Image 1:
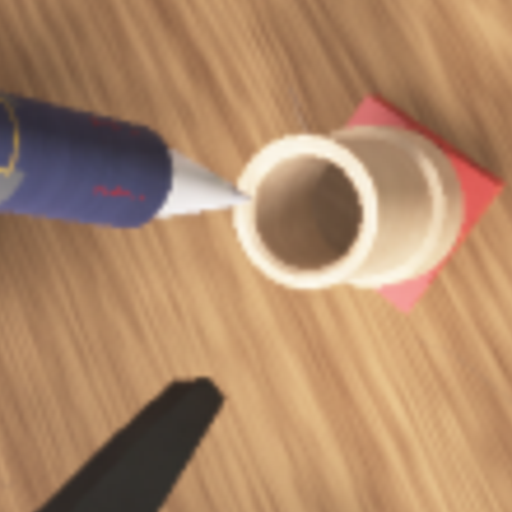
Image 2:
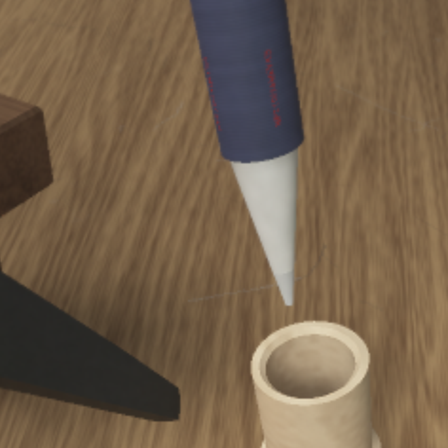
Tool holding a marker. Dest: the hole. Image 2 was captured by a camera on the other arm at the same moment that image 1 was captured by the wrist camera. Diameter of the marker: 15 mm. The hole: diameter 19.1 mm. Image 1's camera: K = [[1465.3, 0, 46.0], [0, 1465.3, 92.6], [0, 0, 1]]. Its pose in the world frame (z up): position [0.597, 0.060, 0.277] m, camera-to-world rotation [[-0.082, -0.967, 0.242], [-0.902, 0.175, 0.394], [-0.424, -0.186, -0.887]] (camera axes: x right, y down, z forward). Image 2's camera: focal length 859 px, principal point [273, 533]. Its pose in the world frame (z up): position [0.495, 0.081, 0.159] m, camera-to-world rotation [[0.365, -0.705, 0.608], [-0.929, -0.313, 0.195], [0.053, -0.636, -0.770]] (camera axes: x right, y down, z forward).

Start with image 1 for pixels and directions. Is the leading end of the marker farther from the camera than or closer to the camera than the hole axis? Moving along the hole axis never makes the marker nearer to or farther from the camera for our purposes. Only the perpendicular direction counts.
Farther
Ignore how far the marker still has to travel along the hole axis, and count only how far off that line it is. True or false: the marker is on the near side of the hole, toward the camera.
False
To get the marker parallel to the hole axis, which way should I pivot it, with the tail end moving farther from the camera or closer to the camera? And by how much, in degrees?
Closer, 7°
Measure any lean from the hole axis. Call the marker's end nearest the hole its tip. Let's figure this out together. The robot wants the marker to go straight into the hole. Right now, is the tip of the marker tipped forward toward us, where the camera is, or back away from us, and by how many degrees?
Forward toward us, 7 degrees.
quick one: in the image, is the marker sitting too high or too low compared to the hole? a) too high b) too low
a
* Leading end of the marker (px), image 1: [246, 198]
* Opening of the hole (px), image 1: [304, 212]
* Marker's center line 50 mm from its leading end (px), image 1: [48, 160]
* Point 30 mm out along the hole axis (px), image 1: [227, 219]
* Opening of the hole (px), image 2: [309, 361]
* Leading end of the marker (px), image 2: [289, 304]
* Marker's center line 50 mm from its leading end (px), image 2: [242, 29]
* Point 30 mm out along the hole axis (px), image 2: [295, 239]
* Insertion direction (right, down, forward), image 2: [0.12, 0.57, 0.81]
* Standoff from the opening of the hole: 11.6 mm
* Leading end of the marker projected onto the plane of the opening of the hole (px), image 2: [294, 347]
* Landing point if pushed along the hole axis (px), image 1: [275, 196]
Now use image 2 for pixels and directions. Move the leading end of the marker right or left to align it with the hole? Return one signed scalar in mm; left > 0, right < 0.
-2.7
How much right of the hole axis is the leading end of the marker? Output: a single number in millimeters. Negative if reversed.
-2.7
